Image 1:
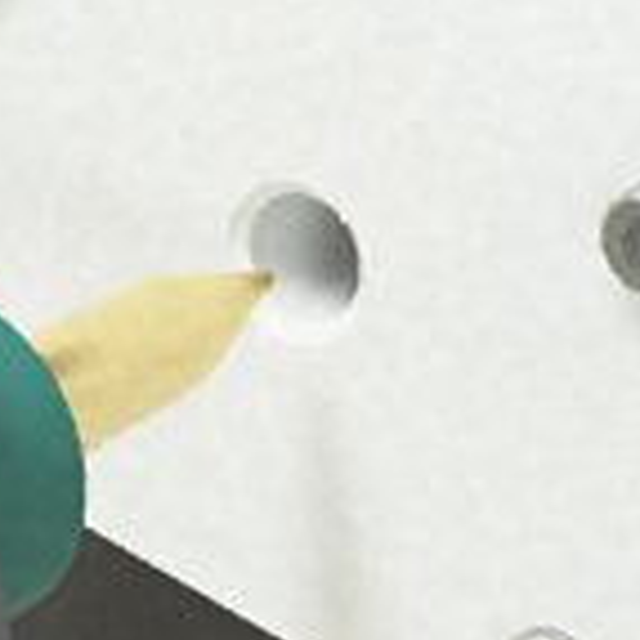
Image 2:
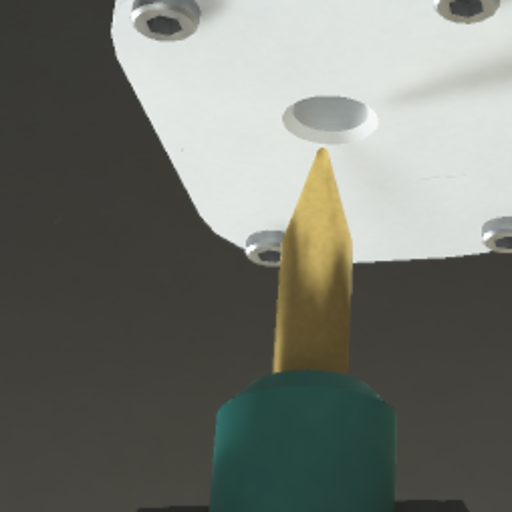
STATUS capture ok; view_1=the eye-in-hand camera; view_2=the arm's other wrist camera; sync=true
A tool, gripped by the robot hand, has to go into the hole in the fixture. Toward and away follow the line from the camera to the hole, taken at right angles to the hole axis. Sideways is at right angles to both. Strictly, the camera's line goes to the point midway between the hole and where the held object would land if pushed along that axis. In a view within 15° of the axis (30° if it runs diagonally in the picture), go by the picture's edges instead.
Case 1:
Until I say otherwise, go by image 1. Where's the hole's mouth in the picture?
(294, 262)
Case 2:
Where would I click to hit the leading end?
(268, 278)
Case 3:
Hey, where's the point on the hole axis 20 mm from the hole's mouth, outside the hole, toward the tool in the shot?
(36, 408)
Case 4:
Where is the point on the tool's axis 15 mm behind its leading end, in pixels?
(72, 386)
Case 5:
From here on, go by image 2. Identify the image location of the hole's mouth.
(330, 120)
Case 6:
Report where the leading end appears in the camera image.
(322, 150)
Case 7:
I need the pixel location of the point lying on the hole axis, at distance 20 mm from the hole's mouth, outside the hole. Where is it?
(318, 346)
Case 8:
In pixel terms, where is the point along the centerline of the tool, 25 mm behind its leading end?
(306, 448)
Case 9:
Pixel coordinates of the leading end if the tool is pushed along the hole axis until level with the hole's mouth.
(324, 118)
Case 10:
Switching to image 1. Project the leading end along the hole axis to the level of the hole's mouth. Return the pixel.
(303, 258)
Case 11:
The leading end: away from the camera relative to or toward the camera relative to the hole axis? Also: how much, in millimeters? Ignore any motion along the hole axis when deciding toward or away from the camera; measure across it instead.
toward, 0.6 mm
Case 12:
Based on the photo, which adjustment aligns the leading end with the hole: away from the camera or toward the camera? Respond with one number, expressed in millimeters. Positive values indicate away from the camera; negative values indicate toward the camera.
0.6
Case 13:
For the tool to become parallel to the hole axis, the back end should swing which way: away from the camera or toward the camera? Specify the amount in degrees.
0°
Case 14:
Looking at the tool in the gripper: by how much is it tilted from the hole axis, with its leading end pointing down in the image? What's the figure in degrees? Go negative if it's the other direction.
0
